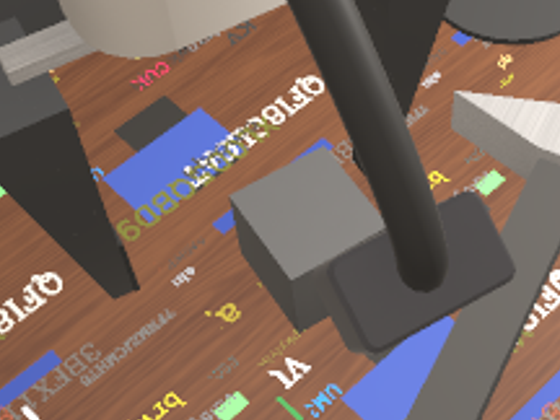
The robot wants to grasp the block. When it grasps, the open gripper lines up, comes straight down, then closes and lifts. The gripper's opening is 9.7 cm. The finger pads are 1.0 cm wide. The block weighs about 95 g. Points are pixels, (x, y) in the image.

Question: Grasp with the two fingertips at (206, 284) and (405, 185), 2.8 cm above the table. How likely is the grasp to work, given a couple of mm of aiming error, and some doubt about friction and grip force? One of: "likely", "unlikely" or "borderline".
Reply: likely
